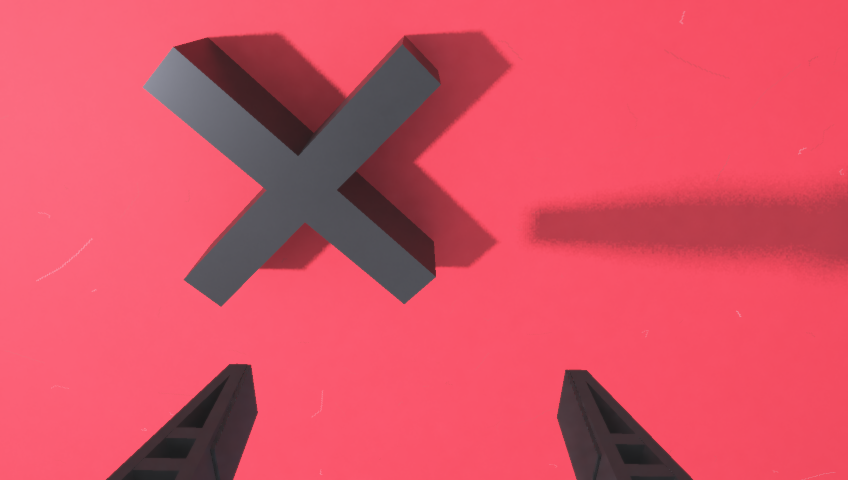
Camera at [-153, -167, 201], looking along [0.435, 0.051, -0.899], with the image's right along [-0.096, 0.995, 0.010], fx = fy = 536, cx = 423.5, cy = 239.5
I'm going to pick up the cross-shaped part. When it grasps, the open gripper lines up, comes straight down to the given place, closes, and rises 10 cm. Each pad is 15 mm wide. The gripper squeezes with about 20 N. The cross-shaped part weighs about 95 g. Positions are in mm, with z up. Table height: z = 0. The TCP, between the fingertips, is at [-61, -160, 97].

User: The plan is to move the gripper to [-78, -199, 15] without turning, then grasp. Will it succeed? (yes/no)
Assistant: yes

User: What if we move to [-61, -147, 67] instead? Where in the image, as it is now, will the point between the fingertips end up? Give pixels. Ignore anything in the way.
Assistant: [455, 324]

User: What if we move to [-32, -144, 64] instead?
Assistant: [453, 392]

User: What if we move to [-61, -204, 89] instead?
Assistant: [242, 356]

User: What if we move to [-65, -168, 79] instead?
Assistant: [381, 333]

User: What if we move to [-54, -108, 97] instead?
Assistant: [609, 426]

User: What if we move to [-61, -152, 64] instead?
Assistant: [437, 317]

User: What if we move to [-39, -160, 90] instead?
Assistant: [402, 435]

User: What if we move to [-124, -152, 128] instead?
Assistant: [495, 208]
